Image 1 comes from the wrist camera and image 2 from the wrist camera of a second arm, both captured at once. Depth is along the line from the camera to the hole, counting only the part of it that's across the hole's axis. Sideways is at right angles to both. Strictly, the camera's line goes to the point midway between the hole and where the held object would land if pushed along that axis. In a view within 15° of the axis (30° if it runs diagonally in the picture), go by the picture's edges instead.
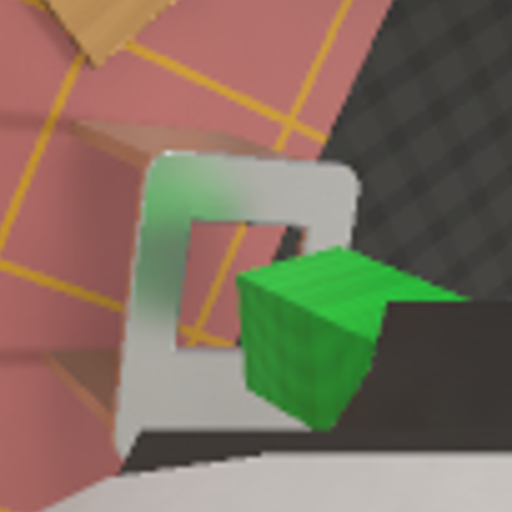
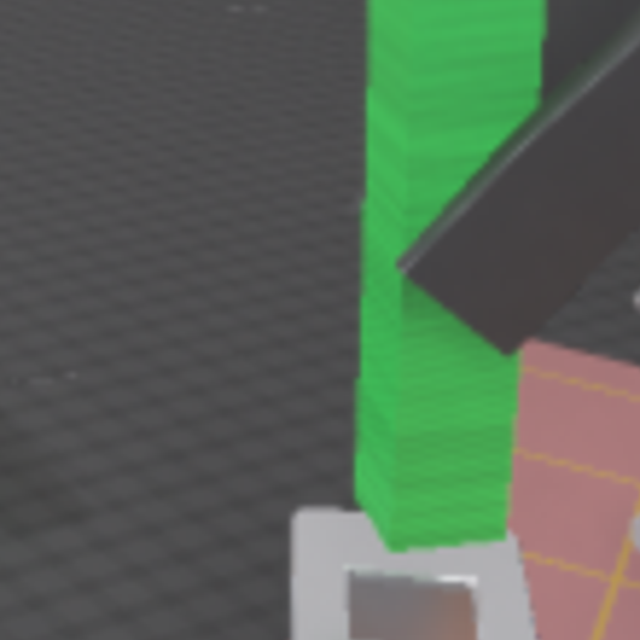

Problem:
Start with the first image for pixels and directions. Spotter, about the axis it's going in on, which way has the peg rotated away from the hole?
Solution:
Counterclockwise

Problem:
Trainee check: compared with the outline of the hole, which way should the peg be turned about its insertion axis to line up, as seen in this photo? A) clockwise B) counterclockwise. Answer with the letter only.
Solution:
A
